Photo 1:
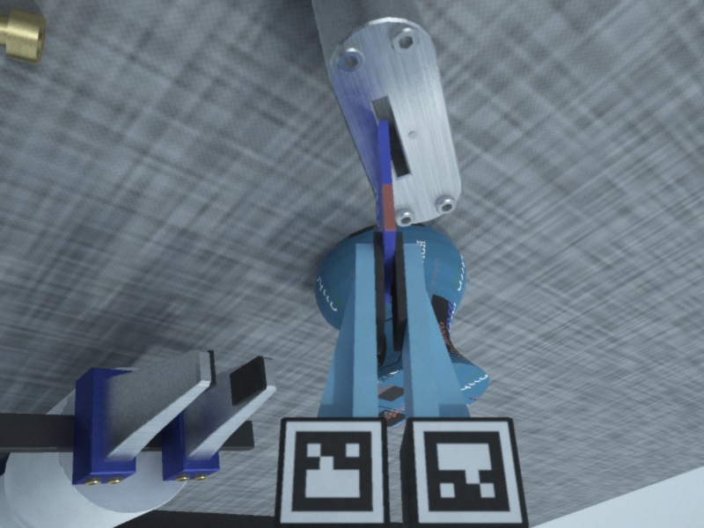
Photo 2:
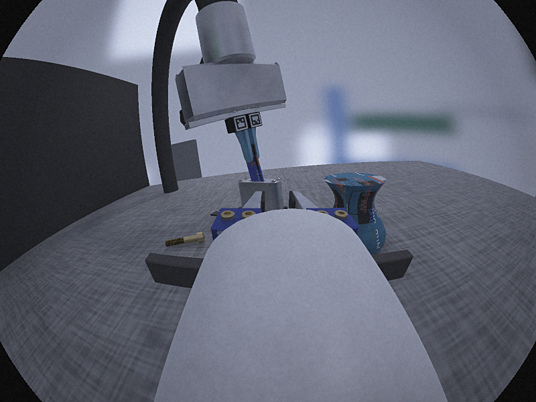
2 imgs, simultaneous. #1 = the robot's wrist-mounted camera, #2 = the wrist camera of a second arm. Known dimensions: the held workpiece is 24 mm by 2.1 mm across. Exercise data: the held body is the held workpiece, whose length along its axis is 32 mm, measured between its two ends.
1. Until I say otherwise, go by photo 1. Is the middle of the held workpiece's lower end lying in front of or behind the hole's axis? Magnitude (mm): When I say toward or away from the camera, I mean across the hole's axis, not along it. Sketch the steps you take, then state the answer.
Photo 1: leading end at (381, 161), hole at (392, 141)
Photo 2: leading end at (257, 181), hole at (256, 180)
Let g be the gap along the axis, d the offset away from photo 1's camera, and s the offset to the right in photo 1
s ≈ -3.7 mm
In photo 1 it looks 3.6 mm out along the axis: 0.69 g + 0.72 d + 0.01 s = 3.6
In photo 2 it looks -0.4 mm out along the axis: 0.98 g - 0.12 d + 0.15 s = -0.4
Solving: g = 0.7 mm, d = 4.4 mm
=> Behind, 4.4 mm

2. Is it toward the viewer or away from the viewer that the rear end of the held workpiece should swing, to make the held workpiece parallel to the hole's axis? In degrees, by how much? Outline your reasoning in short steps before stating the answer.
Leading end at (381, 161)
30 mm back along its center line: (387, 261)
If it were straight, that would be at (409, 263)
The difference has a component of 5.9 px toward the viewer
At about 2.81 px/mm, that's 5.9 / 2.81 = 2.1 mm
Its rear end leans asin(2.1 / 30) = 4° that way, so its leading end points away from the viewer
=> Away, 4°

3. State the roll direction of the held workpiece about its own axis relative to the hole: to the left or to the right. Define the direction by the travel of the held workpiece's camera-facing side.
Right

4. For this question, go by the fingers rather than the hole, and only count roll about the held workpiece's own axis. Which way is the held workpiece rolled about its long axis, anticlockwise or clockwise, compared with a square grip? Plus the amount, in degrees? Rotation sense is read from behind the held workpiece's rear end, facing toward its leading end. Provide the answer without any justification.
0°

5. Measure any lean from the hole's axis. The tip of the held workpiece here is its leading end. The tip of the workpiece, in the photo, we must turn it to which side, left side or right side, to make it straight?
left

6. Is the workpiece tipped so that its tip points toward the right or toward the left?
Its tip points toward the right.

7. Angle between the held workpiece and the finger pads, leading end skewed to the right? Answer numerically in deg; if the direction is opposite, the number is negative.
-1

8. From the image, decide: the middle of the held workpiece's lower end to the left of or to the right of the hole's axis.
Left

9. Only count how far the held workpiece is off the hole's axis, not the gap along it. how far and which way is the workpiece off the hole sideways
3.7 mm left
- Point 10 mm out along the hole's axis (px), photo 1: (401, 172)
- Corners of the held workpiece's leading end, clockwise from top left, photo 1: (378, 120), (387, 120), (384, 197), (375, 197)
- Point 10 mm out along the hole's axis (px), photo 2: (255, 173)
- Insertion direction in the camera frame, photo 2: [0.11, 0.95, 0.30]
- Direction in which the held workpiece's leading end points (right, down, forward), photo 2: [0.24, 0.90, 0.36]
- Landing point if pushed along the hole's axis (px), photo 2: (257, 181)
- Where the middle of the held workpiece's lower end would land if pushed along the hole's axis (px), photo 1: (380, 159)

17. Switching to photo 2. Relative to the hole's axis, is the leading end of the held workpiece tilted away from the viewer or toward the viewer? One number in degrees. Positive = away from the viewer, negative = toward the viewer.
4

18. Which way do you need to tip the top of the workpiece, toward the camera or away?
away

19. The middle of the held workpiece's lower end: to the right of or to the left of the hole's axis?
Right

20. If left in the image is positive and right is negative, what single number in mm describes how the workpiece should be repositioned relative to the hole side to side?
+1.0 mm
